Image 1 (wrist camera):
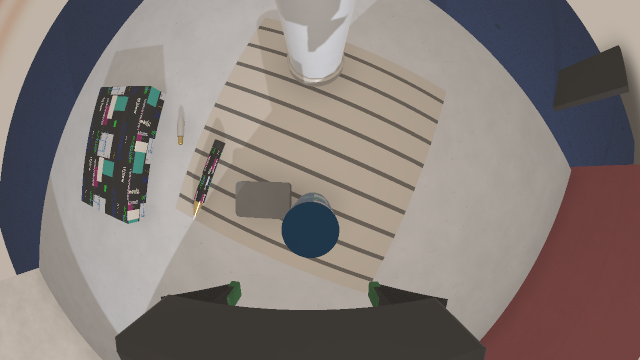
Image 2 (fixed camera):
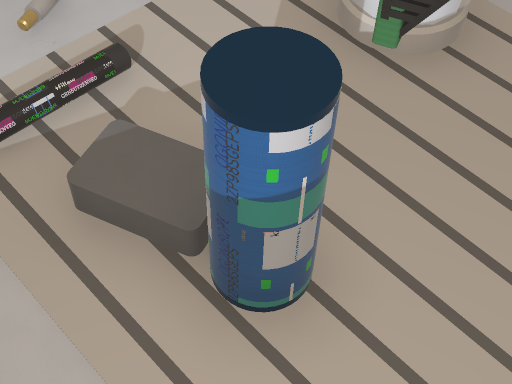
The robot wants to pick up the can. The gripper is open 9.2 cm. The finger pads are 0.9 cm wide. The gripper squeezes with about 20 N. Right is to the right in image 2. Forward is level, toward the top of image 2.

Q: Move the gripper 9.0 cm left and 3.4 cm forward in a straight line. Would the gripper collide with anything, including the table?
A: No
